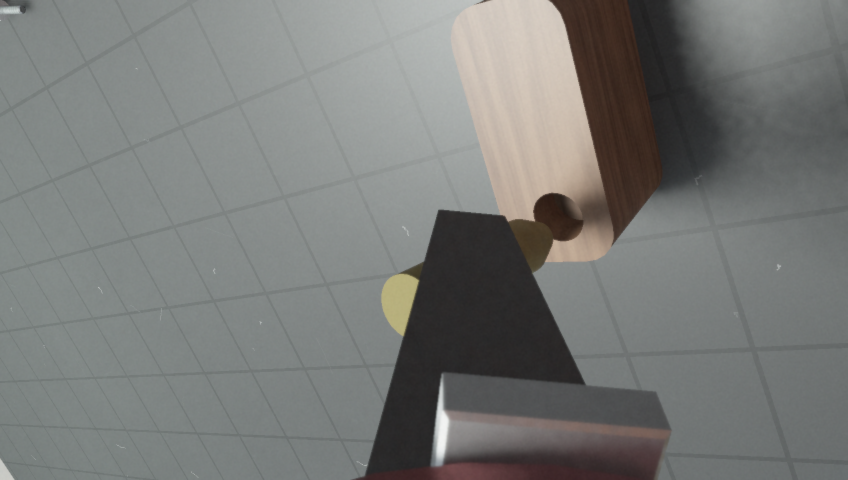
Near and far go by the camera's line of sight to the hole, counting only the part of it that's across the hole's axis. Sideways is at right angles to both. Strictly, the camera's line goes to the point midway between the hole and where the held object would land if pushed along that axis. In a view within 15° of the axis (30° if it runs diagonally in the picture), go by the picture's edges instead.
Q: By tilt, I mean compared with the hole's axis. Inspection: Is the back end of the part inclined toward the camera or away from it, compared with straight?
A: The back end is inclined 6° toward the camera.

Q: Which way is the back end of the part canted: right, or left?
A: It's canted left.

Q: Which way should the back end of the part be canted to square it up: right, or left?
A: It should be canted right.
